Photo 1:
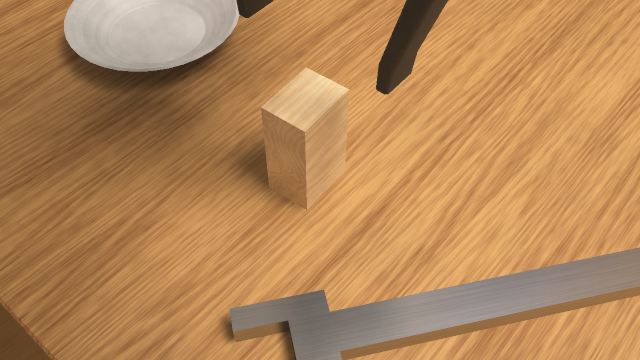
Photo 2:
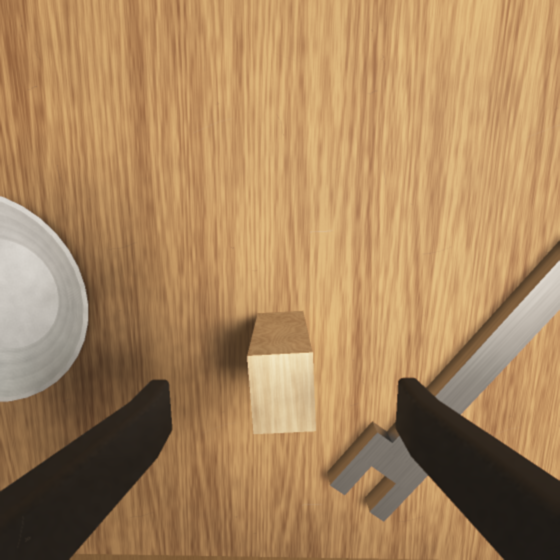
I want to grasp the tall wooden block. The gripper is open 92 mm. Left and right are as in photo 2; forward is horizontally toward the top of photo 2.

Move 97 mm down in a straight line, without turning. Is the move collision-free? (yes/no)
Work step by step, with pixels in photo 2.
Path of the gripper's tip: [283, 405] to [282, 328]
Height above the table: 111 mm to 13 mm
Nothing is in the way.
Answer: yes
